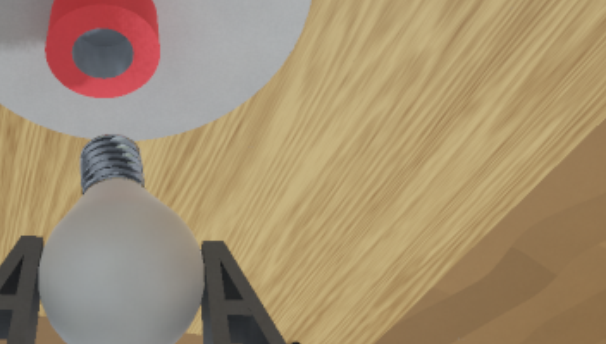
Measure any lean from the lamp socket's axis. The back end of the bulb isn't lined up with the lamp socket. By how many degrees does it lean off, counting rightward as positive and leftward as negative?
+5°
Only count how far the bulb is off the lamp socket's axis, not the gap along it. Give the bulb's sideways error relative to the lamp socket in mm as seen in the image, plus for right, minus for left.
+2 mm
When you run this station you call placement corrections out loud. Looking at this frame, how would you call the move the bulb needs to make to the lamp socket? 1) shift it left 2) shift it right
1
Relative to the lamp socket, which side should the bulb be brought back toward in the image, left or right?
Left
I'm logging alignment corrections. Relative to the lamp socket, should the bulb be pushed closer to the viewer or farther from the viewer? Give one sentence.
It should be pushed closer to the viewer.
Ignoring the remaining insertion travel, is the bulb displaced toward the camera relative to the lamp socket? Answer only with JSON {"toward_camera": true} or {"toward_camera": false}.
{"toward_camera": false}
